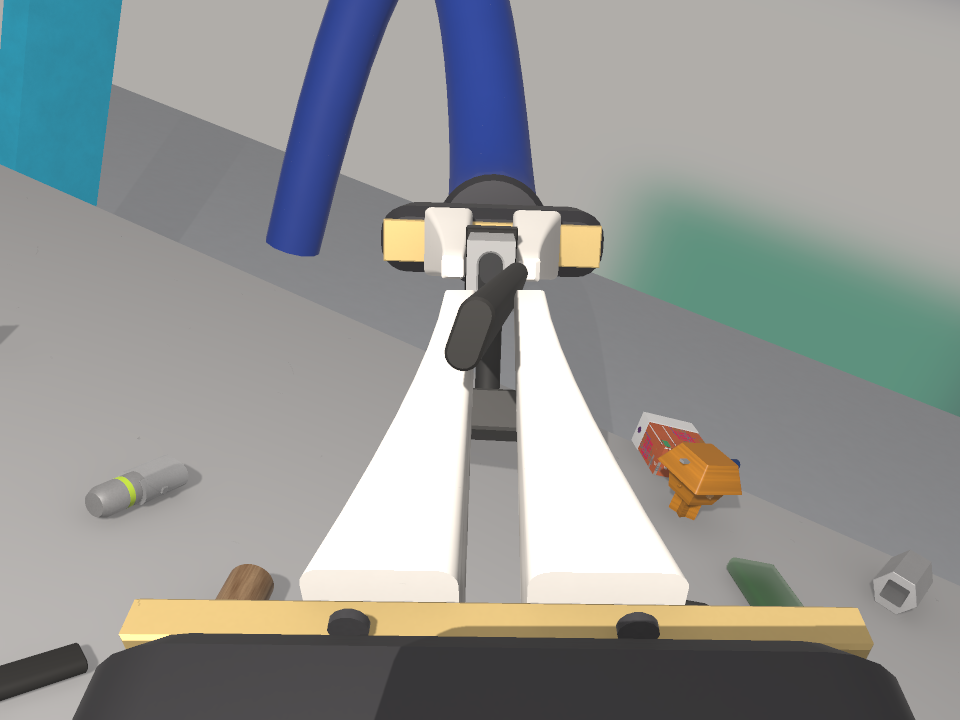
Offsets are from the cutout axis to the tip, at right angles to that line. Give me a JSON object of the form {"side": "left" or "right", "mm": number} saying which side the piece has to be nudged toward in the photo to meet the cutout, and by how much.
{"side": "left", "mm": 6}
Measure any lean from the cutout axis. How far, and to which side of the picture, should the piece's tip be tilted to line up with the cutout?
6° to the left
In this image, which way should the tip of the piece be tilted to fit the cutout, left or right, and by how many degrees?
Left, 6 degrees
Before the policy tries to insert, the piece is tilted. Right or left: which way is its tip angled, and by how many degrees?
Right, 6 degrees
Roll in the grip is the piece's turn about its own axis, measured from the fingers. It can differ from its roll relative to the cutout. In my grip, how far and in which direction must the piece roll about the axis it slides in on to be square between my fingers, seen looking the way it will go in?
20° counterclockwise
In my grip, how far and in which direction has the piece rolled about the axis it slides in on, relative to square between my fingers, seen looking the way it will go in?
20° clockwise
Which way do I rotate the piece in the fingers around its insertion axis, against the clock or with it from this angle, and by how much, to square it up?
Against the clock, 20°
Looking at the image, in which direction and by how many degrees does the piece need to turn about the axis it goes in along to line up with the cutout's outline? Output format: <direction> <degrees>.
counterclockwise 18
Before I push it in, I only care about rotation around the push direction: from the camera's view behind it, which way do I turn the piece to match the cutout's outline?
Counterclockwise
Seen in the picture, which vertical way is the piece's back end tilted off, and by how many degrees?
Up, 3°
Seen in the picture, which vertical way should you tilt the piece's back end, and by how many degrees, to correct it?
Down, 3°
